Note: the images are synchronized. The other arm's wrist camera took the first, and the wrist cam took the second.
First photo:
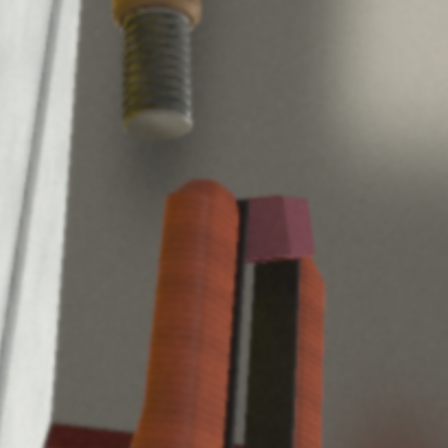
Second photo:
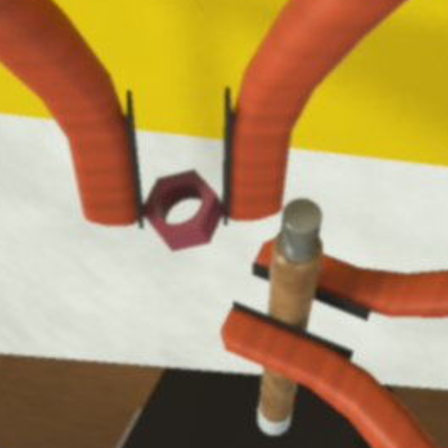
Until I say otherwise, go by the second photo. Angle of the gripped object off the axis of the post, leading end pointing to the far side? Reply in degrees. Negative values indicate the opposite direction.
-1
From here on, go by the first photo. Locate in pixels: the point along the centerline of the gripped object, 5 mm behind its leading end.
(254, 259)
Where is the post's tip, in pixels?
(157, 127)
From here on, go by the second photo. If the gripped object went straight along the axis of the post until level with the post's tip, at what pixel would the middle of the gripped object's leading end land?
(189, 225)
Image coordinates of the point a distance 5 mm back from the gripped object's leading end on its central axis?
(178, 202)
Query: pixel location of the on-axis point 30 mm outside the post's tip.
(320, 84)
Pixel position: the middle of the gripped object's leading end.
(188, 219)
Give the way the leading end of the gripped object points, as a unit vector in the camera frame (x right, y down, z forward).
[0.29, 0.48, 0.83]
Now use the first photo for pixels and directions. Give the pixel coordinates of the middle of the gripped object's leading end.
(248, 202)
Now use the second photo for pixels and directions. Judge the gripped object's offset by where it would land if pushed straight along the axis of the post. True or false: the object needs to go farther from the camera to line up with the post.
True
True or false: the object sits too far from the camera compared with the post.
False
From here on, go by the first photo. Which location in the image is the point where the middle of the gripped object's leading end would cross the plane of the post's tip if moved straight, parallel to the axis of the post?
(247, 186)
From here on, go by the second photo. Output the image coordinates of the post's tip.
(302, 214)
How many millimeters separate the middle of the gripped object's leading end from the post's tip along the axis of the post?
1.6 mm
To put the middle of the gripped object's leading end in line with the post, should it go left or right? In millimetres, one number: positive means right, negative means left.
16.3
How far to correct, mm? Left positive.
-16.3 mm
